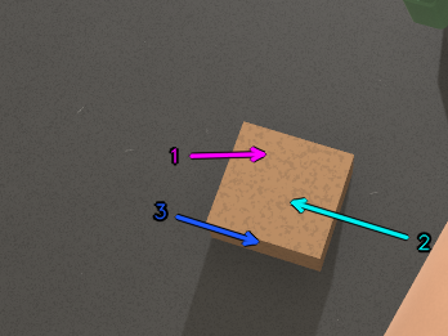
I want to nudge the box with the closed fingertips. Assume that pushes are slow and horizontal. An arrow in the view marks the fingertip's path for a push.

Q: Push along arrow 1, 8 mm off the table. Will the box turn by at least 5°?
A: Yes
